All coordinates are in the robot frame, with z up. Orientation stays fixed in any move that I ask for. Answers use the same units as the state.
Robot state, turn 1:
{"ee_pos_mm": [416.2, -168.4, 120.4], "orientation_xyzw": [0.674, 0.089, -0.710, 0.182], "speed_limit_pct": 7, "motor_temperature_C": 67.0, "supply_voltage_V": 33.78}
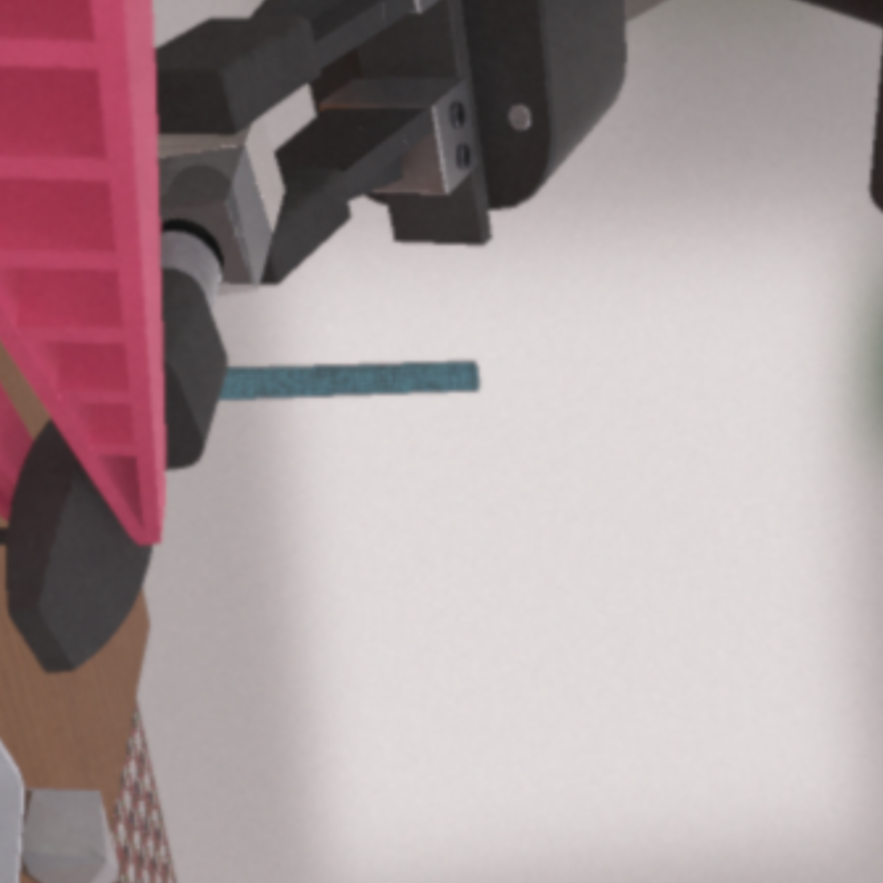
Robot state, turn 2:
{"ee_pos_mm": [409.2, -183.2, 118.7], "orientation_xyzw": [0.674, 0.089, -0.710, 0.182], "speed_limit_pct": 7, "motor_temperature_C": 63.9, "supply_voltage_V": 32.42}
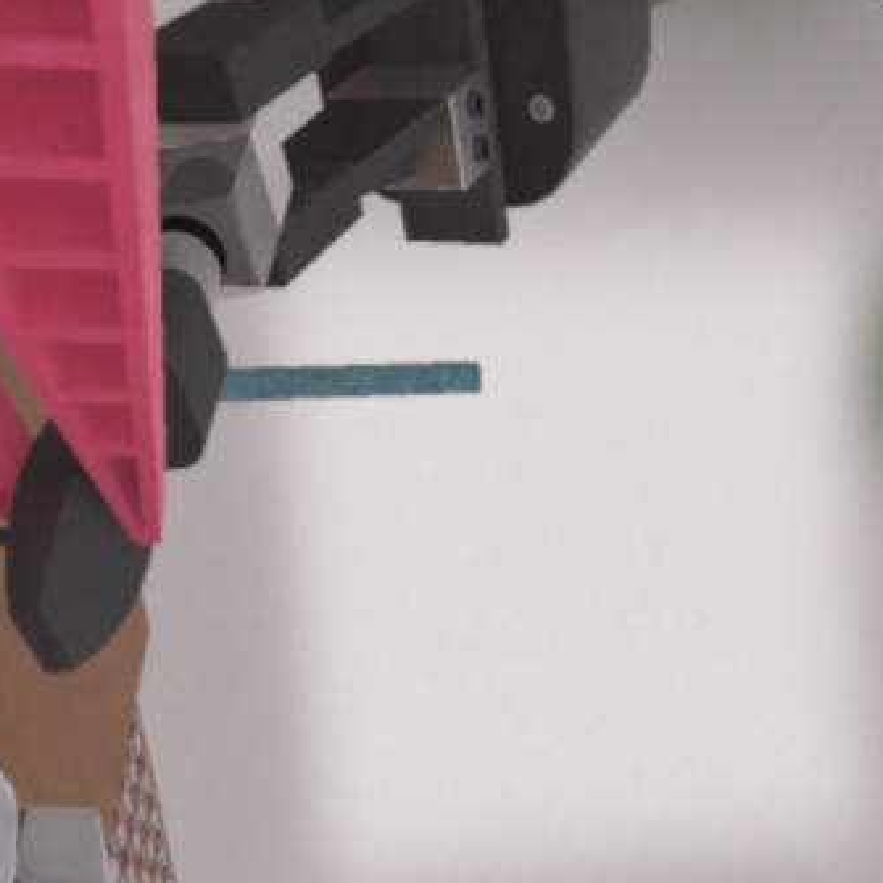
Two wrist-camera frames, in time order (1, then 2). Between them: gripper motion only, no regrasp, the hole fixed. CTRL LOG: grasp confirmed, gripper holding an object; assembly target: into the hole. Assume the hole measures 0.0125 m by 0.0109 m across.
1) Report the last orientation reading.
[0.674, 0.089, -0.710, 0.182]
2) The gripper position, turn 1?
[416.2, -168.4, 120.4]
